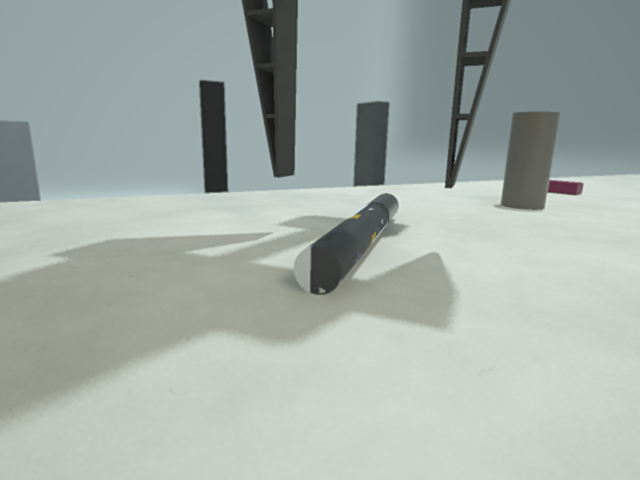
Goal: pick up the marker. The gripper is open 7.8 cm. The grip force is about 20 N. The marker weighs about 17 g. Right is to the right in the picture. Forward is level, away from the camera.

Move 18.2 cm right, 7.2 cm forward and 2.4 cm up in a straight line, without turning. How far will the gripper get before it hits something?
All the way
